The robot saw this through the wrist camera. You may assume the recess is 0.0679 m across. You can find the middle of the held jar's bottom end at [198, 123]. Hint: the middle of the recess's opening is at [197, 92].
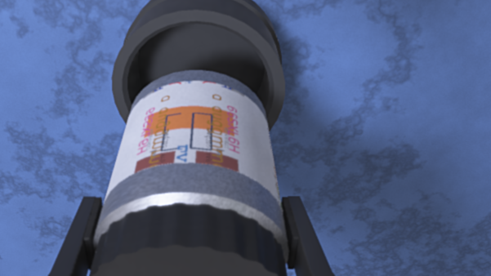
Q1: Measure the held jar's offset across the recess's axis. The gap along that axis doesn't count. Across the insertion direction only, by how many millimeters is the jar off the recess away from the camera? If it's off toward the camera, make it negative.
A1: +7.9 mm
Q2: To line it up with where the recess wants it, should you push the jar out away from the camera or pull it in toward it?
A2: Pull in
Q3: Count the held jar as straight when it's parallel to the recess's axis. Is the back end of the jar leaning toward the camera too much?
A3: No
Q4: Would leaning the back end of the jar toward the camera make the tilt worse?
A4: No
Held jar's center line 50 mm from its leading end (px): [192, 224]
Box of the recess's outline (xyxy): [126, 25, 269, 149]
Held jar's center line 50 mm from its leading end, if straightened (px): [187, 212]
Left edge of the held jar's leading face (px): [134, 116]
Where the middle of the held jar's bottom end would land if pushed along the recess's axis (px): [199, 107]
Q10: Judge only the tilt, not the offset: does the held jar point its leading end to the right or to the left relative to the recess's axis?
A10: Left
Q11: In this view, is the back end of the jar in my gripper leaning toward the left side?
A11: No
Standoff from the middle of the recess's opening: 13.1 mm
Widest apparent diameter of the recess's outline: 144 px
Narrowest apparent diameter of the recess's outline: 123 px
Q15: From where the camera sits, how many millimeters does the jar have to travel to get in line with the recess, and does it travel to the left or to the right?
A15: 2.2 mm, to the left
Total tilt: 7°
